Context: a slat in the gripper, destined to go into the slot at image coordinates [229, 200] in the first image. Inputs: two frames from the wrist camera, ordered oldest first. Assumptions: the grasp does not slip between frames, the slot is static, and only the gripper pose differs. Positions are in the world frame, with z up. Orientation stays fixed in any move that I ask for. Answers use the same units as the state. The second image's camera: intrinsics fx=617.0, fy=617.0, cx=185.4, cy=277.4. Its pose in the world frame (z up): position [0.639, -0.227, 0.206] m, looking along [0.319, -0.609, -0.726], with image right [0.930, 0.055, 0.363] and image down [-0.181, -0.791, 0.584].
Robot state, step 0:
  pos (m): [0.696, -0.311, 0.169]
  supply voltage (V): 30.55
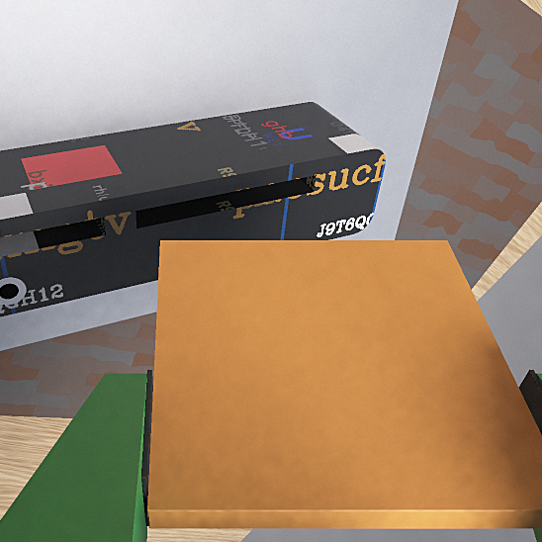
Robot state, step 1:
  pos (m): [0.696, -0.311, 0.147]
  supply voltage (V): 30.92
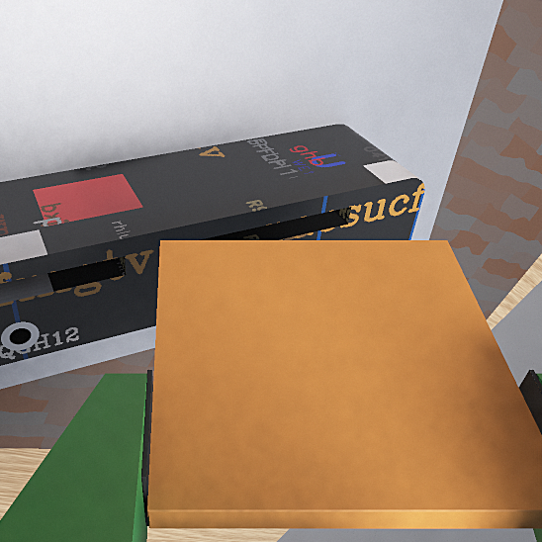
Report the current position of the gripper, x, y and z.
[0.696, -0.311, 0.147]
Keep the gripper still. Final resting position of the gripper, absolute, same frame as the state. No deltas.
[0.696, -0.311, 0.147]
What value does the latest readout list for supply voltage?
30.92 V
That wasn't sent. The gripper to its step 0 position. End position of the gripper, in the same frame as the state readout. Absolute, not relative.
[0.696, -0.311, 0.169]
